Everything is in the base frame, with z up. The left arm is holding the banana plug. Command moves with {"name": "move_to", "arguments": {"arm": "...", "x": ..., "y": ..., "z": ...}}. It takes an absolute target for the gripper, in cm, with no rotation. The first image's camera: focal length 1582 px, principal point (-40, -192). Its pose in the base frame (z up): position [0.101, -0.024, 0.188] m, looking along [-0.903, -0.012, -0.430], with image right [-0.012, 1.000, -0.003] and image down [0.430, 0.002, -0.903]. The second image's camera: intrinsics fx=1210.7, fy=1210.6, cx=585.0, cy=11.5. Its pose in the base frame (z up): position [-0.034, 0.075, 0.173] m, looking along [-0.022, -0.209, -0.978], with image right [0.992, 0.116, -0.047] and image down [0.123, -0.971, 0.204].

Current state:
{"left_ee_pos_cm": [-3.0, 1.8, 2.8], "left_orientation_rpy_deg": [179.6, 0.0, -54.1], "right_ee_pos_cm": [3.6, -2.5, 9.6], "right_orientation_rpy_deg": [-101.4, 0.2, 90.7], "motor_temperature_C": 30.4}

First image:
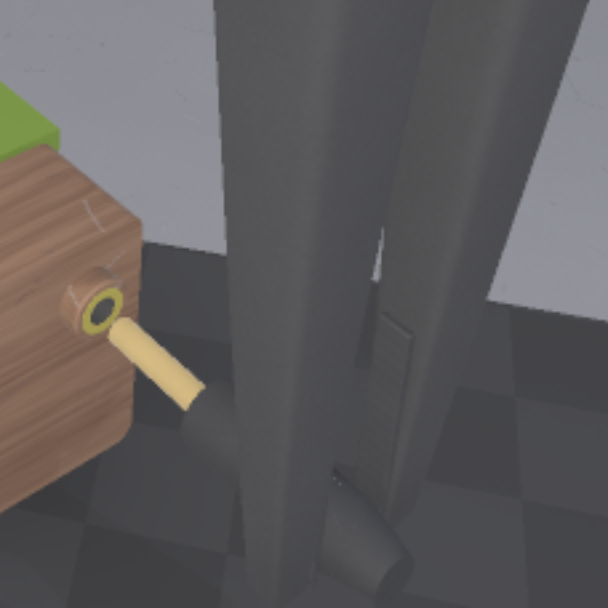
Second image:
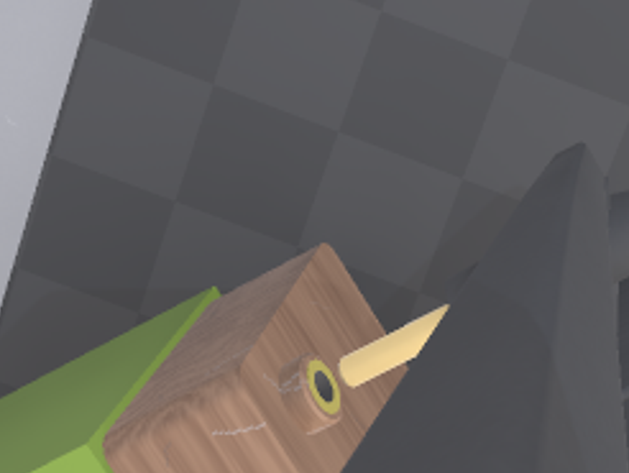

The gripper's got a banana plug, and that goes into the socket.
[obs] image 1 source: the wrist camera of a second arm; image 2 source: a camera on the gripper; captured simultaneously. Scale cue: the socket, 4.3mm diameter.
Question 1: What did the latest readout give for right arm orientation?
[-101.4, 0.2, 90.7]
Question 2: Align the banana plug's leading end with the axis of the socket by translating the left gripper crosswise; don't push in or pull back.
{"name": "move_to", "arguments": {"arm": "left", "x": -3.0, "y": 1.8, "z": 2.9}}
